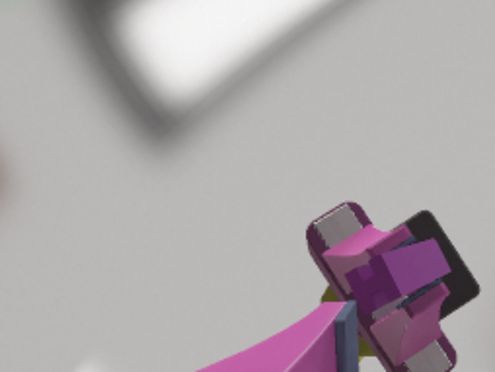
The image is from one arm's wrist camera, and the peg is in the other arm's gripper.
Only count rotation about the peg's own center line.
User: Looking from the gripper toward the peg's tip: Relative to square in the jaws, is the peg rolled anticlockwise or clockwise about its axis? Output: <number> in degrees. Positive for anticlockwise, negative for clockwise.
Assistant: 6

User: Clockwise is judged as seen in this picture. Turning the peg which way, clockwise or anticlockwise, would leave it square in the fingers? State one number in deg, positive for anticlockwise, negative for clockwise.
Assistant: 6

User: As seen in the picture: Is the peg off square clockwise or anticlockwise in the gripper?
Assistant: Clockwise
